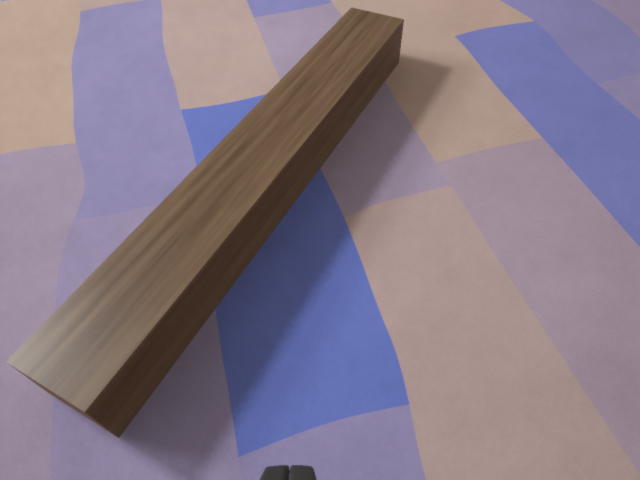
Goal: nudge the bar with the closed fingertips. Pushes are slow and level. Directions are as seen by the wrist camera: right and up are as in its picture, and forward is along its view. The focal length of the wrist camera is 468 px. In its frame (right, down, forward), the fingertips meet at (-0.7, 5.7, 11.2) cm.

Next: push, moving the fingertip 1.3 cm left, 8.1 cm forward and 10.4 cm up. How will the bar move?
It slides along with almost no turn.

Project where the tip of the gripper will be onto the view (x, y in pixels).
(271, 126)
